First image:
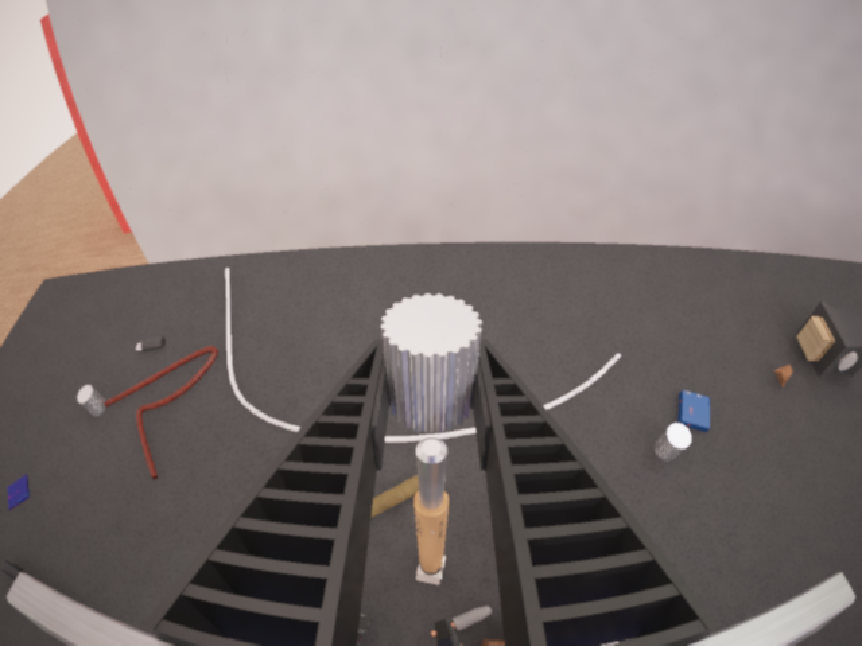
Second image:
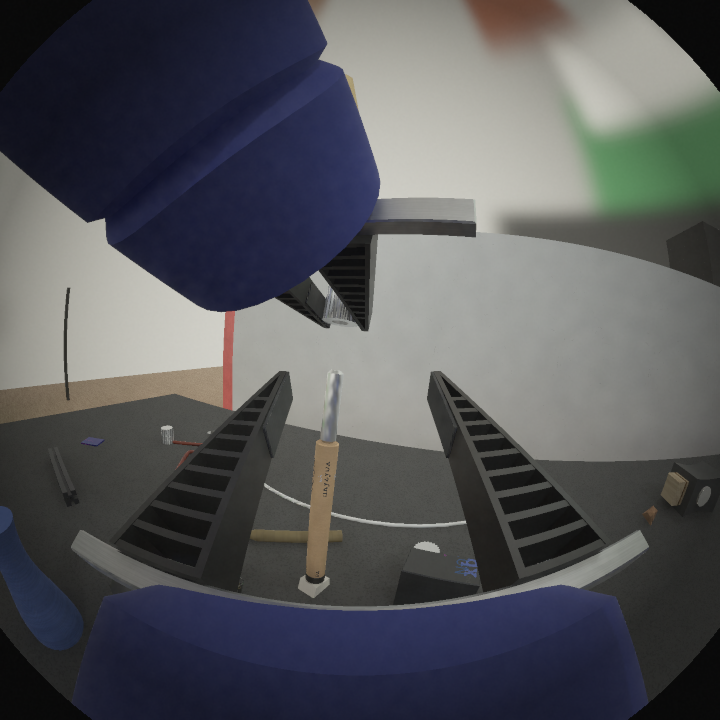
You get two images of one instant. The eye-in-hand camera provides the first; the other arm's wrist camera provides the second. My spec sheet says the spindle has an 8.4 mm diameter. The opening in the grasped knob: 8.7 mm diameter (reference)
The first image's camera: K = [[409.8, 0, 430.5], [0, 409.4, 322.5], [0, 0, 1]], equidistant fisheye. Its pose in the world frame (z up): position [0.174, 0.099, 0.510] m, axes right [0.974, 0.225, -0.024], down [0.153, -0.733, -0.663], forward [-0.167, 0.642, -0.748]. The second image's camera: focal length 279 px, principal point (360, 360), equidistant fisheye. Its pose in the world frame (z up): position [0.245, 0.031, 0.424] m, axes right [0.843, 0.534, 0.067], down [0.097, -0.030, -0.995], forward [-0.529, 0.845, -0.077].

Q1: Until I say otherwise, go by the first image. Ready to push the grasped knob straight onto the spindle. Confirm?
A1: No. Swing the grasped knob's tail end 4 degrees to the near side, pivoting on its leading end. Shift the grasped knob 2.0 mm to the far side. Then slide it straight on.
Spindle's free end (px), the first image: (431, 447)
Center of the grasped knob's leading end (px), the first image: (431, 400)
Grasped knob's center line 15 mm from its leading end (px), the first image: (431, 350)
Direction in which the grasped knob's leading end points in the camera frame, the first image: [0.00, 0.79, 0.62]
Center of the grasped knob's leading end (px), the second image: (340, 322)
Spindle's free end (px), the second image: (336, 370)
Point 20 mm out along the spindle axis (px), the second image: (341, 331)
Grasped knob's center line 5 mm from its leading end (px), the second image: (342, 313)
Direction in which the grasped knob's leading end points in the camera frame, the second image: [-0.15, 0.99, -0.09]
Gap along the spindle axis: 24.2 mm
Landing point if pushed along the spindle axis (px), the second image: (334, 370)
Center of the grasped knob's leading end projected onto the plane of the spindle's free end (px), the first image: (431, 453)

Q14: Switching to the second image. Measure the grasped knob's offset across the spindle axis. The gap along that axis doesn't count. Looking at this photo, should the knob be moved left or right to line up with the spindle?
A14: It should be moved right.

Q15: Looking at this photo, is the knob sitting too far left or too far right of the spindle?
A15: It's sitting too far left.

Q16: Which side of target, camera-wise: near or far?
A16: Near.

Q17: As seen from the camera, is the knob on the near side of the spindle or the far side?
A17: near
